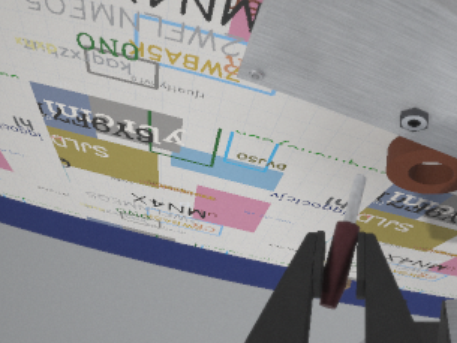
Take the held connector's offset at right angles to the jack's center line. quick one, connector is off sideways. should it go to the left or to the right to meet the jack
to the right
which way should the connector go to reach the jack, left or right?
right
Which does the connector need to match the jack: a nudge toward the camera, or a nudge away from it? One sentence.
It needs a nudge toward the camera.
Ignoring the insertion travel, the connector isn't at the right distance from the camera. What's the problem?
It's too far from the camera.
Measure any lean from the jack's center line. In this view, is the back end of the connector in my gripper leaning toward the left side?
Yes
